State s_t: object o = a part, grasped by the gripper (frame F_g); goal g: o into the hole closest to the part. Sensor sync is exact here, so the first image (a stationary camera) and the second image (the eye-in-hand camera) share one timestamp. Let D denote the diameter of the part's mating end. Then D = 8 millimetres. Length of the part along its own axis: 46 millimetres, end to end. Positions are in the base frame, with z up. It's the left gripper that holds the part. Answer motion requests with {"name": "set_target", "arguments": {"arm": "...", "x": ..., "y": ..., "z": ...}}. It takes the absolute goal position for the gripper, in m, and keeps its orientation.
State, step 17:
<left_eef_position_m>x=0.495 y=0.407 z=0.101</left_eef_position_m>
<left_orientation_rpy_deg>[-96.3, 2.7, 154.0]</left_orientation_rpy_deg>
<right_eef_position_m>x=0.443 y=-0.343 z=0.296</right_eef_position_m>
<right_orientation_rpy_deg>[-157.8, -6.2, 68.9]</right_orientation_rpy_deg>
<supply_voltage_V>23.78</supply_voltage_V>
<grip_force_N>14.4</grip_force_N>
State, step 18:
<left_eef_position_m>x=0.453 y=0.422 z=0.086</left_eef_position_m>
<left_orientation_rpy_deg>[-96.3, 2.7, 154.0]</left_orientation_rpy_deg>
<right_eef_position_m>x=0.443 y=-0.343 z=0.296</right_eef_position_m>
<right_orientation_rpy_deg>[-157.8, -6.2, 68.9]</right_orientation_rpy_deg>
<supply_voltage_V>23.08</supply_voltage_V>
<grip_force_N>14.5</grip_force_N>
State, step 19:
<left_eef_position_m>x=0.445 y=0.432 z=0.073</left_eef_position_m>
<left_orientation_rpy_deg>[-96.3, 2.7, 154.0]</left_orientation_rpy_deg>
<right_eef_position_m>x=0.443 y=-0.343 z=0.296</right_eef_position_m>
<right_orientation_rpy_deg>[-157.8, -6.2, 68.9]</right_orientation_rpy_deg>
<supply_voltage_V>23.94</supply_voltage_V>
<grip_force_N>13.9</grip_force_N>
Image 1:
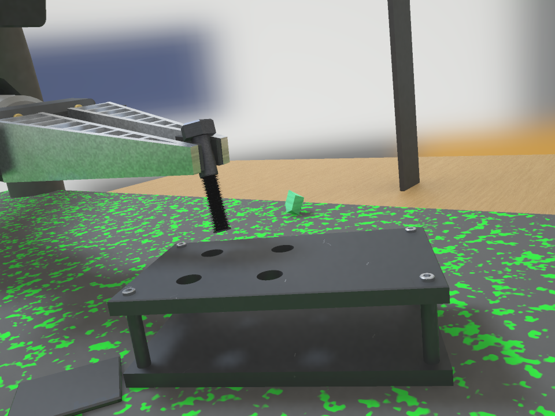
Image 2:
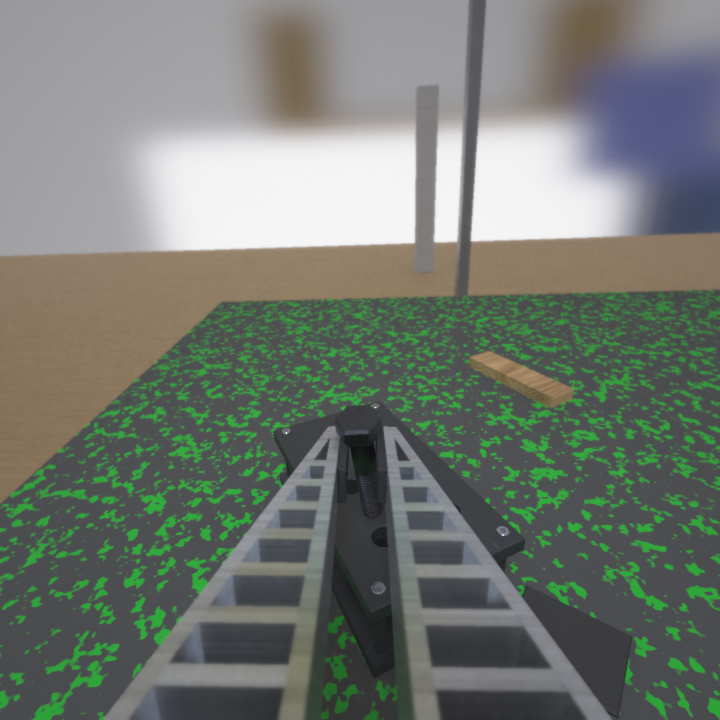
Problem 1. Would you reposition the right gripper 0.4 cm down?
{"name": "set_target", "arguments": {"arm": "right", "x": 0.443, "y": -0.343, "z": 0.292}}
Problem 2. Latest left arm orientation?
[-96.3, 2.7, 154.0]
